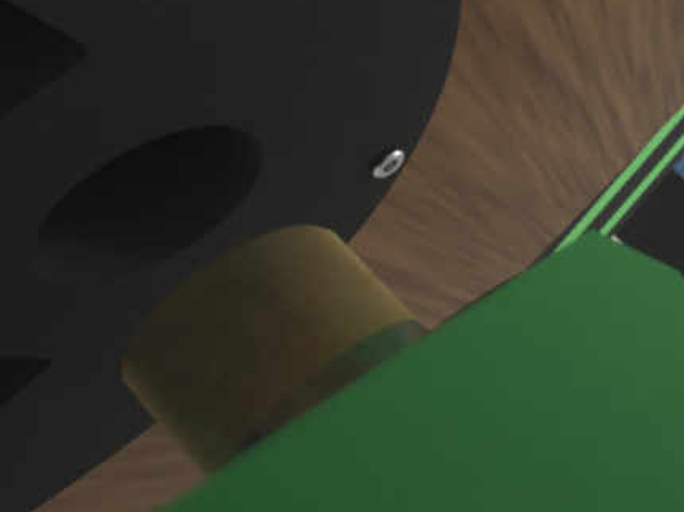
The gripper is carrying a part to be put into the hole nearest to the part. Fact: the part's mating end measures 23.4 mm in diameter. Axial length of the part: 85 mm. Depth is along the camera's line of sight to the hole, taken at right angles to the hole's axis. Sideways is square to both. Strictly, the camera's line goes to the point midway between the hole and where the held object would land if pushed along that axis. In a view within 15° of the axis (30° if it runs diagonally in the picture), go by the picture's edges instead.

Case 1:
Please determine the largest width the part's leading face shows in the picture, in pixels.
243
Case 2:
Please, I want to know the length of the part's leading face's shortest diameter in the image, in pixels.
83
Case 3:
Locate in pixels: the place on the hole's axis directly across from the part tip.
(249, 302)
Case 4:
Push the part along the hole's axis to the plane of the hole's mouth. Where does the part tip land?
(143, 199)
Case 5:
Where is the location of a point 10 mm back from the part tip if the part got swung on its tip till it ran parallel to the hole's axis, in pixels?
(292, 361)
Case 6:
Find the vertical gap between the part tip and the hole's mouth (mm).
17.4
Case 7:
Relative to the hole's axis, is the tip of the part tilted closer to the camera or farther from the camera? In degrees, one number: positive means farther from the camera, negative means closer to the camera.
-0.6
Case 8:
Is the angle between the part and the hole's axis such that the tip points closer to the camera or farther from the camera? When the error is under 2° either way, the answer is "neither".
neither
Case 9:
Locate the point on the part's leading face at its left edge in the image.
(130, 375)
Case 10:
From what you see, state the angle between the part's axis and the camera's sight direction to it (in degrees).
65.5
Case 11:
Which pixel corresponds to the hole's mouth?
(159, 204)
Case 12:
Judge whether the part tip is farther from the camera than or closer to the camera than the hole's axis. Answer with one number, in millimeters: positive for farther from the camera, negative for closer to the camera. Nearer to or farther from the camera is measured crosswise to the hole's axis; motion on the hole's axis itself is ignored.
-2.7
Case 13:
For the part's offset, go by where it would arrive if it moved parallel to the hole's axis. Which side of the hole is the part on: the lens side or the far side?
the lens side
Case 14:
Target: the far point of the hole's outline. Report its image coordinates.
(193, 242)
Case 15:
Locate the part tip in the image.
(235, 299)
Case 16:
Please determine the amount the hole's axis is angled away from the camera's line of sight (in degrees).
57.9
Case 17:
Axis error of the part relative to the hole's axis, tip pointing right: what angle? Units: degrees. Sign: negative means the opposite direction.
0.7
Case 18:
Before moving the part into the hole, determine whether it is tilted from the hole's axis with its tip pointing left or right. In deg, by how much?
0.7° right
